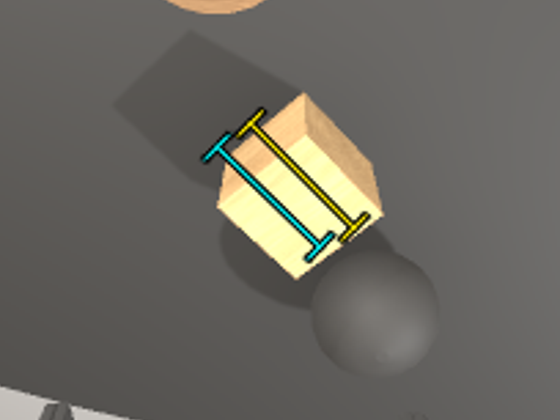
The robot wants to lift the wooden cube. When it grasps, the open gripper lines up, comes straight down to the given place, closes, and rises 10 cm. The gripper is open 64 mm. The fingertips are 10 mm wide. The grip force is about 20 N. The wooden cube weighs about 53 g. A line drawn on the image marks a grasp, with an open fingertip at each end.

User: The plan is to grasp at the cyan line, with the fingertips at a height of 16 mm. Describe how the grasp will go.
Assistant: It's held firmly, and lifts cleanly.
